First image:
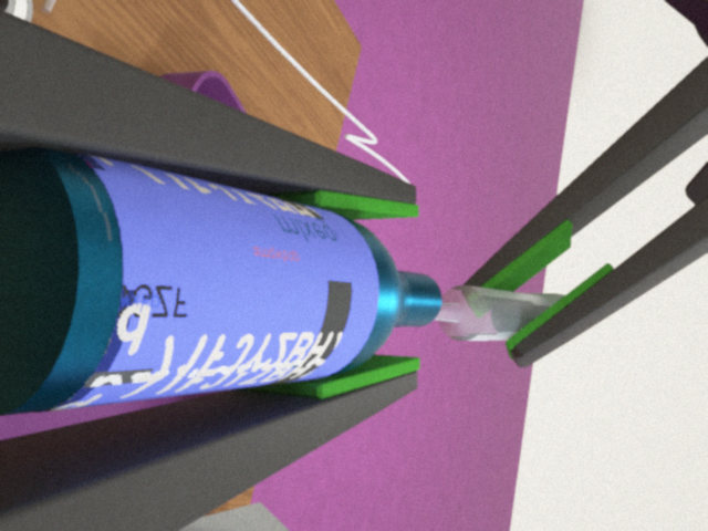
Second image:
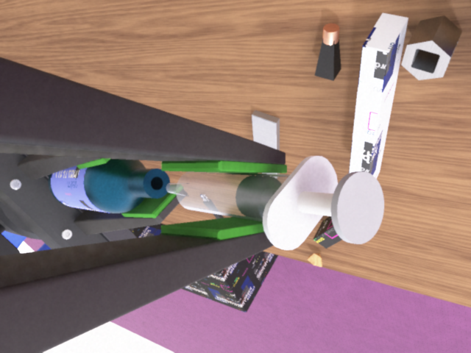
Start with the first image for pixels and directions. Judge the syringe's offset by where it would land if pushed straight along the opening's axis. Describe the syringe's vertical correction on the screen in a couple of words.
Move it up
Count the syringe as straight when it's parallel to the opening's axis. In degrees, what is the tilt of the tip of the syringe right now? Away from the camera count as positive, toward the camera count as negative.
+2°
